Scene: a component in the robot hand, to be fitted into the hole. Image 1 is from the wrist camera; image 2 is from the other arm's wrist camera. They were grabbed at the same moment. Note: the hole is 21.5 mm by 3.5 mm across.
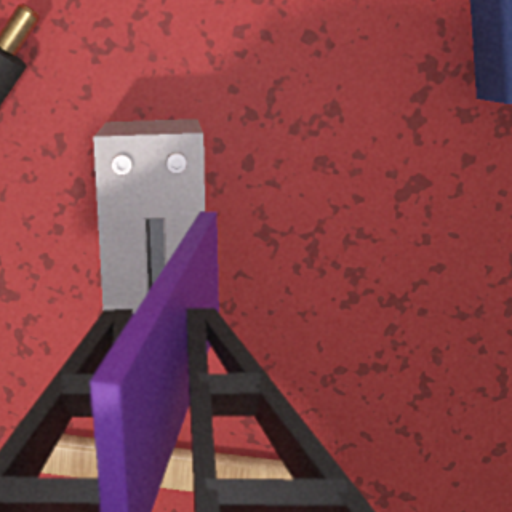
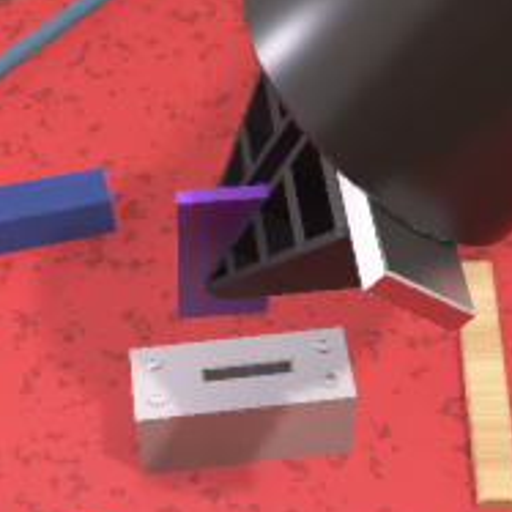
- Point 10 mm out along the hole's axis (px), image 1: [155, 291]
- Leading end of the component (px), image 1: [210, 266]
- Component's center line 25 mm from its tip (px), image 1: [177, 337]
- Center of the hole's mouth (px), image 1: [156, 271]
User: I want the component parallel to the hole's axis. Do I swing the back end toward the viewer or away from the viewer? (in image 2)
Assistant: Away
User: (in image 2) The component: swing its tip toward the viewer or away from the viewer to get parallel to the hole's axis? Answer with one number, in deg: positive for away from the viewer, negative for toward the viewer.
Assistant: -14.3
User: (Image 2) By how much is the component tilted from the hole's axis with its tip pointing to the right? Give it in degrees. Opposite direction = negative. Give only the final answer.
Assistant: -3.6
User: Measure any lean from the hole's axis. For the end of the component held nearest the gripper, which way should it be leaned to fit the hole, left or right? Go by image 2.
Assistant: left
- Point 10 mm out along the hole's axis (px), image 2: [247, 343]
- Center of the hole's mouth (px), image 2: [248, 369]
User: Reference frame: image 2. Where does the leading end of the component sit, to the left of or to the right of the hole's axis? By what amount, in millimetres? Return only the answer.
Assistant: Left, 6 mm
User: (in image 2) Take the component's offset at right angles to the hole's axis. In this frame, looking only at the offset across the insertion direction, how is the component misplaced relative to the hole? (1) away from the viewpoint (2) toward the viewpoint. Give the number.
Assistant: 1
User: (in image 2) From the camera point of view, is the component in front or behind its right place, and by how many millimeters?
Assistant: Behind, 10 mm
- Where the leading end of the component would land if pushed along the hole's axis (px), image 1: [206, 247]
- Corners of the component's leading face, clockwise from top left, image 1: [200, 211], [217, 211], [219, 320], [203, 319]
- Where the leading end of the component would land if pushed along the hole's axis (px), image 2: [223, 339]
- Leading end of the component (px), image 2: [221, 310]
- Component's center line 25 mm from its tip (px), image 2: [224, 260]
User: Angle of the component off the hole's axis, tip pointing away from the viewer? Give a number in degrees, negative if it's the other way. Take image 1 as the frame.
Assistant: -2.3
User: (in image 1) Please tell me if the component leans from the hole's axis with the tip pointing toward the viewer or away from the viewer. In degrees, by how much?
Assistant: Toward, 2.3°
